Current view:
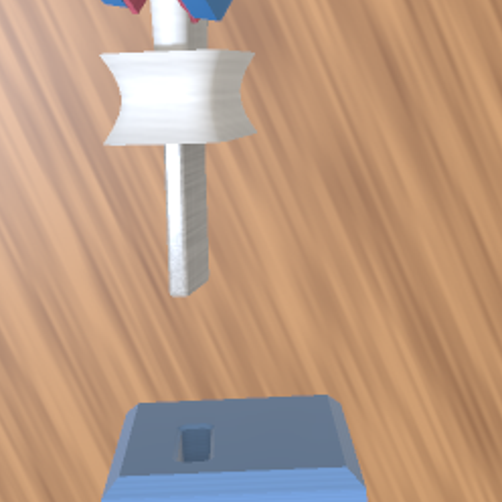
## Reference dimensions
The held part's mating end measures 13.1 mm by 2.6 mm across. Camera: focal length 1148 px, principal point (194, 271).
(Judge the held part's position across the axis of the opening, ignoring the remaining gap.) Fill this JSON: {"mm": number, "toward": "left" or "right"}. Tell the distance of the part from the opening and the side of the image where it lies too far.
{"mm": 0.7, "toward": "right"}

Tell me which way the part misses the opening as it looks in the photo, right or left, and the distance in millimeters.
Right, 0.7 millimeters

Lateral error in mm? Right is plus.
0.7 mm

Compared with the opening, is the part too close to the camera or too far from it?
Too close

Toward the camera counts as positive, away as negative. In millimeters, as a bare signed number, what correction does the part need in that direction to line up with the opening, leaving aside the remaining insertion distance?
-2.6
